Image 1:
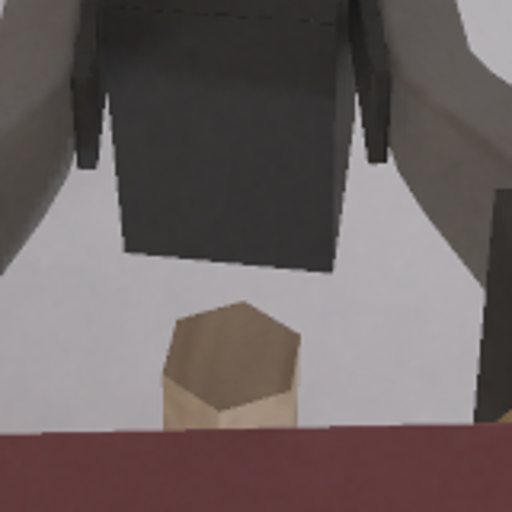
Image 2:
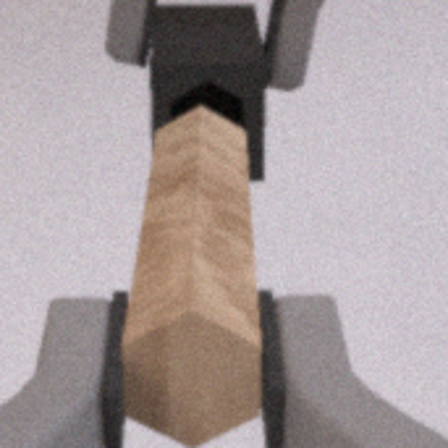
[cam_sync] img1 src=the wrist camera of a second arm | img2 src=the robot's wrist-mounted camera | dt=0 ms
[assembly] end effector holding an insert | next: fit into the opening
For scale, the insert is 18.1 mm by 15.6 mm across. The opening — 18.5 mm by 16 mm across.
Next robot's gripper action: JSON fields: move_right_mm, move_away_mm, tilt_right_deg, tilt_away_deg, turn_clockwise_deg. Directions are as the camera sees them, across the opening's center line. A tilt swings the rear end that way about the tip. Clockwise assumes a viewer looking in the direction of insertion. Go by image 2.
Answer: {"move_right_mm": 1.6, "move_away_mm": 4.0, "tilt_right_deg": 1, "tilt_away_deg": 4, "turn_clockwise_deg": 0}
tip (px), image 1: [232, 354]
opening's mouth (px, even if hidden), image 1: [245, 181]
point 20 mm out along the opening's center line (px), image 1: [250, 300]
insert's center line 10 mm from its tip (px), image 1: [232, 410]
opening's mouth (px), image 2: [208, 124]
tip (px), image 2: [200, 155]
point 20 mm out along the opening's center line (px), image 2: [210, 163]
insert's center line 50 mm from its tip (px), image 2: [196, 270]
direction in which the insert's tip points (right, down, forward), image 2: [0.00, -0.39, 0.92]
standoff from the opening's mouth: 25.4 mm
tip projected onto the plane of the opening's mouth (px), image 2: [199, 106]
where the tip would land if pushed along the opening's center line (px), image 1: [225, 204]
